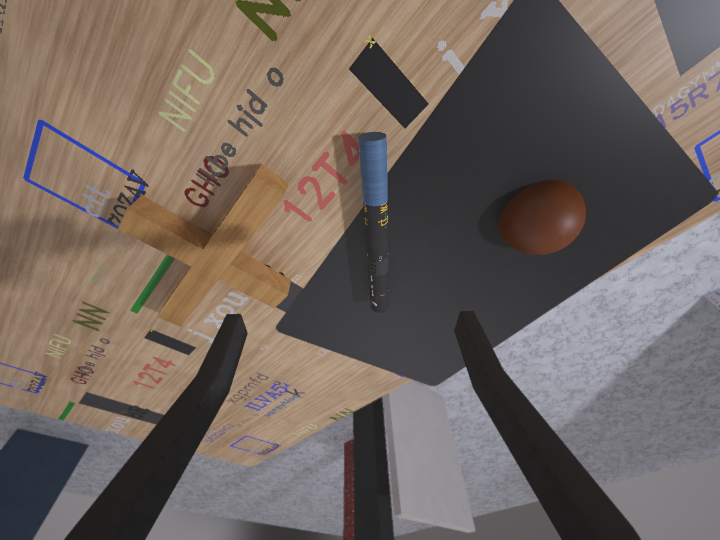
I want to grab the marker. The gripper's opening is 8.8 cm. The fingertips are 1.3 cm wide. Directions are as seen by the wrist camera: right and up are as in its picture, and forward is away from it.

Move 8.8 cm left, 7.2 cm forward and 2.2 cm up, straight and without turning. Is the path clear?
Yes.

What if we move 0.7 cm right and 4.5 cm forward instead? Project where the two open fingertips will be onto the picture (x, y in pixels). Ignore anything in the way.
(287, 310) and (444, 308)

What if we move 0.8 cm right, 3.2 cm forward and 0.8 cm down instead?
(282, 328) and (452, 326)

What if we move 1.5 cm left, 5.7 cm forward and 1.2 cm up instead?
(255, 288) and (403, 286)

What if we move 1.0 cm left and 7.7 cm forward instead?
(273, 303) and (406, 302)
